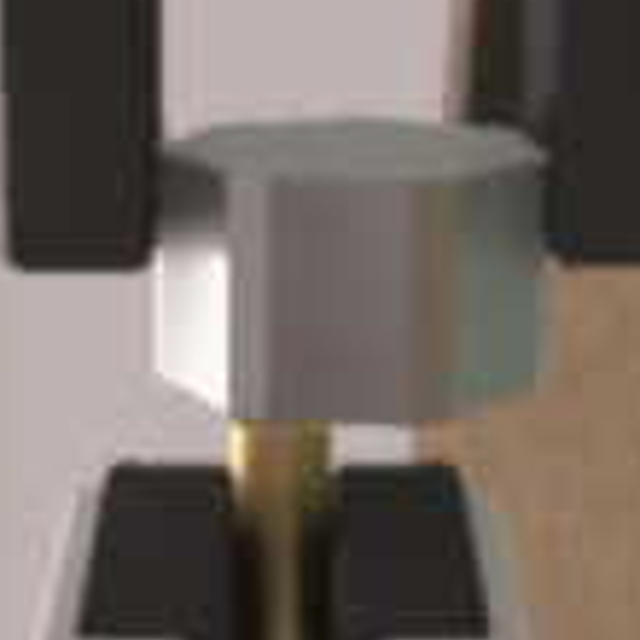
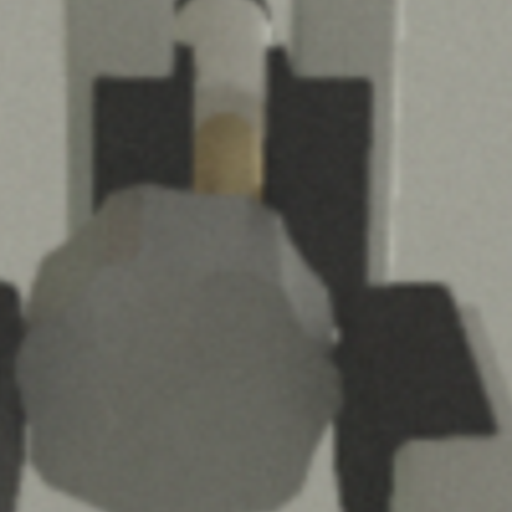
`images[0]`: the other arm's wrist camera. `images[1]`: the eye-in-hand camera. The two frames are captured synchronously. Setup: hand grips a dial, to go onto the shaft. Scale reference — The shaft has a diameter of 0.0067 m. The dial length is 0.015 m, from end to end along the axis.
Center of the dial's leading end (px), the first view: [351, 372]
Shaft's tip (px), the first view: [283, 421]
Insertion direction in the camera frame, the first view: [0.00, 1.00, 0.09]
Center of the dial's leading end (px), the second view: [178, 317]
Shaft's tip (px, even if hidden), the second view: [231, 295]
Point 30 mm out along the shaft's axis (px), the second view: [239, 470]
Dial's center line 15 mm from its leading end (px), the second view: [175, 401]
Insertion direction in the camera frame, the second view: [0.00, -0.18, 0.98]
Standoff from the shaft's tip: 3 mm
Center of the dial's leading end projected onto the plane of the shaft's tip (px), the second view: [179, 301]
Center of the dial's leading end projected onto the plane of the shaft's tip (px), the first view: [351, 418]
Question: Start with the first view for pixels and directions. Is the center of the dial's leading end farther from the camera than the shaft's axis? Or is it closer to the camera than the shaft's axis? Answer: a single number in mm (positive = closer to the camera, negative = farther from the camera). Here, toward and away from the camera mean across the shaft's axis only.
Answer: -1
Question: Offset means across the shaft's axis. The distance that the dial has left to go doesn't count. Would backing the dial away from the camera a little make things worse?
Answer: Yes
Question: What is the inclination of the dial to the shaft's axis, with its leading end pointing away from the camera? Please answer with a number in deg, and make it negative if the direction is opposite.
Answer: 0
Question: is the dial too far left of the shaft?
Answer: no
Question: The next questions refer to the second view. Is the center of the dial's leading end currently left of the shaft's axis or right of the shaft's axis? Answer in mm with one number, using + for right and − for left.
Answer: -5
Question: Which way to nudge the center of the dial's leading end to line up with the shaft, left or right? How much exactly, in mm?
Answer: Right, 5 mm
